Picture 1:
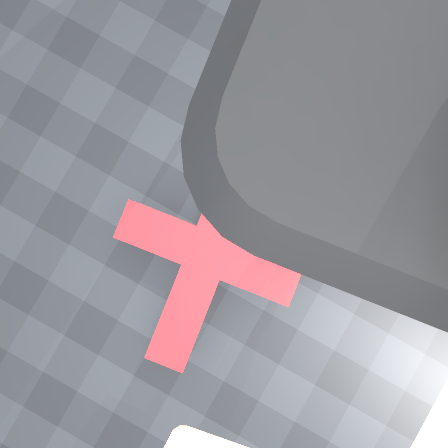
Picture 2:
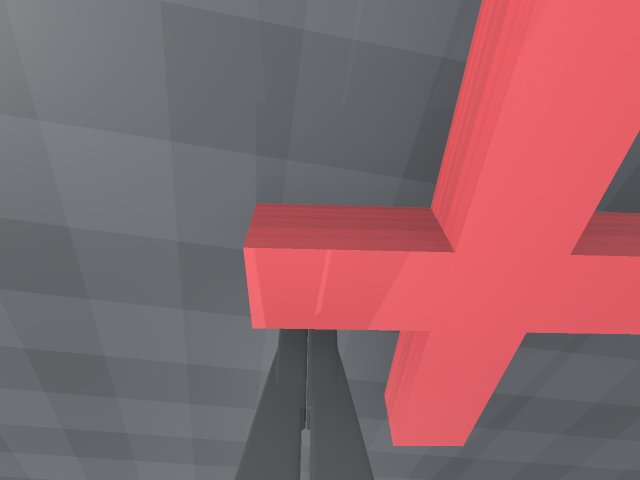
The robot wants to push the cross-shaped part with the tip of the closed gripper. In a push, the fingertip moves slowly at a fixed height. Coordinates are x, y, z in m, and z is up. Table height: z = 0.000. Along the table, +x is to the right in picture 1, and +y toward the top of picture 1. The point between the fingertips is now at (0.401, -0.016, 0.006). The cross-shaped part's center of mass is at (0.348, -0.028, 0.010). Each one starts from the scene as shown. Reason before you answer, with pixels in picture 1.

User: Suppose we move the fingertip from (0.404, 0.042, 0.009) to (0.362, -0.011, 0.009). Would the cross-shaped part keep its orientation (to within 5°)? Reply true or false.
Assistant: Center of mass: (209, 251)
Path: (290, 150) to (229, 227)
The line of the push goes through the center of mass.
The fingertip meets that side 73° from head-on, so it slides along it, and the force ends up right of the center of mass.
That turns it counterclockwise.
Answer: false

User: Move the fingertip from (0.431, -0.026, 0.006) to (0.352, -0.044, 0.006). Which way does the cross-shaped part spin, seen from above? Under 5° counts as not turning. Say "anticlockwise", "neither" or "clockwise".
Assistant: Center of mass: (209, 251)
Path: (328, 248) to (215, 274)
Looking along the push, its line passes 0.017 m left of the center of mass.
Pushing on the left turns it clockwise.
Answer: clockwise

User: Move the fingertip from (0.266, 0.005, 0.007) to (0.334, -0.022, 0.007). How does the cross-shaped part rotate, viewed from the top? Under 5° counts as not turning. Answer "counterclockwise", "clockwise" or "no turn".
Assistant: Center of mass: (209, 251)
Path: (92, 204) to (190, 243)
The line of the push goes through the center of mass.
That leaves almost no lever to turn it.
Answer: no turn

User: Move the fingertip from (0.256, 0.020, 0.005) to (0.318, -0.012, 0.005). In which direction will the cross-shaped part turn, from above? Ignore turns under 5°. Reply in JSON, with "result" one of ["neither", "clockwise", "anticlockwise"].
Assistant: Center of mass: (209, 251)
Path: (79, 183) to (167, 228)
The line of the push goes through the center of mass.
That leaves almost no lever to turn it.
Answer: {"result": "neither"}
